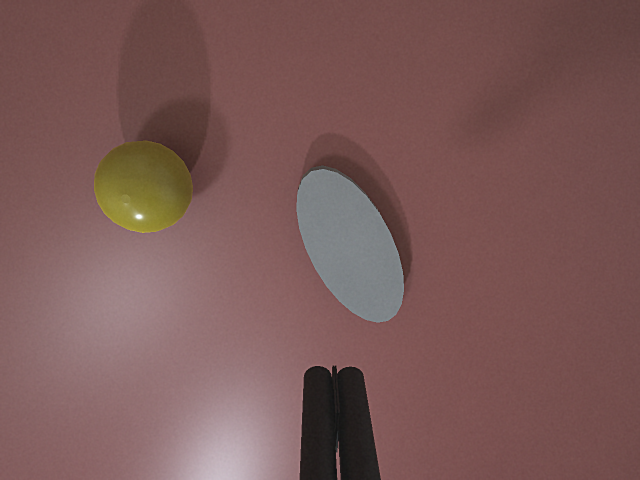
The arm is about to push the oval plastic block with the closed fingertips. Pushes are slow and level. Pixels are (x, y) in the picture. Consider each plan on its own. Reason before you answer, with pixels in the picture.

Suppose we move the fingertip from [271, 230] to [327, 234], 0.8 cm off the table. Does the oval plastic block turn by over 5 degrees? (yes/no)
Center of mass: [351, 247]
Looking along the push, its line passes 1.0 cm left of the center of mass.
Pushing on the left turns it clockwise.
Answer: yes

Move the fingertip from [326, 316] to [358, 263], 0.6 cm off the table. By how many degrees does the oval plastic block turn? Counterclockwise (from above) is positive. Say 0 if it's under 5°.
Center of mass: [351, 247]
Looking along the push, its line passes 1.1 cm right of the center of mass.
Pushing on the right turns it counterclockwise.
Answer: 20

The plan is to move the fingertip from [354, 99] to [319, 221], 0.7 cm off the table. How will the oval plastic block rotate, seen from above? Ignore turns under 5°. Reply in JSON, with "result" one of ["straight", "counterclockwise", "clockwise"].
Center of mass: [351, 247]
Looking along the push, its line passes 2.8 cm right of the center of mass.
Pushing on the right turns it counterclockwise.
Answer: {"result": "counterclockwise"}

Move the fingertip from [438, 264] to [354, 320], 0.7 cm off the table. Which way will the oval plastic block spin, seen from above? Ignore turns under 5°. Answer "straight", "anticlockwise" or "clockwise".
Center of mass: [351, 247]
Looking along the push, its line passes 5.0 cm left of the center of mass.
Pushing on the left turns it clockwise.
Answer: clockwise

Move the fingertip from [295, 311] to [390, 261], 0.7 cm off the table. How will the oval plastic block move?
Center of mass: [351, 247]
Looking along the push, its line passes 2.4 cm right of the center of mass.
Pushing on the right turns it counterclockwise.
Answer: It slides, and turns counterclockwise by about 45° (seen from above).
